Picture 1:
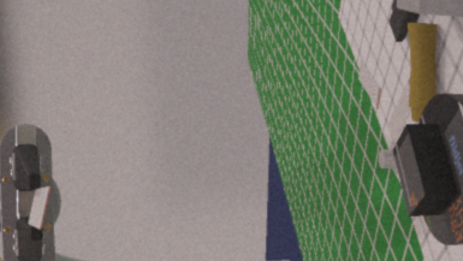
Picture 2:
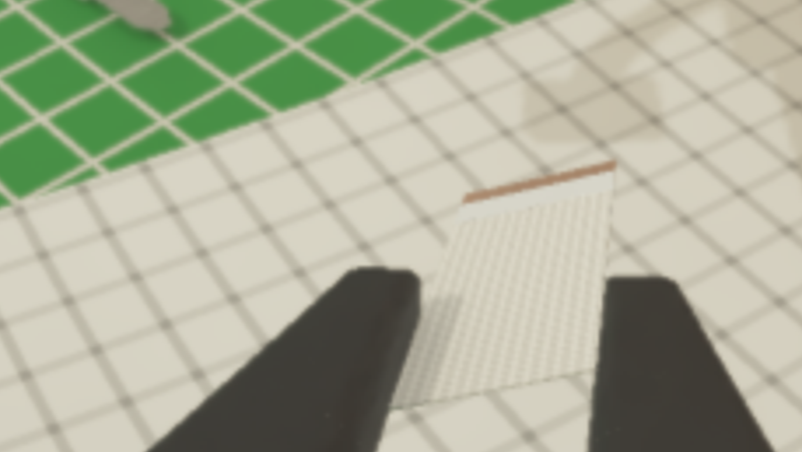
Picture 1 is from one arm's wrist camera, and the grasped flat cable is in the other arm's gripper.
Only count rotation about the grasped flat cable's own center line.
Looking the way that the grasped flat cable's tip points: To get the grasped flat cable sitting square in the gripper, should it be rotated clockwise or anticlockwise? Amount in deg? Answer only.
15° clockwise

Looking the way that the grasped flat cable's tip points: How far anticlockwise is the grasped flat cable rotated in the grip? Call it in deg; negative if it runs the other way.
15
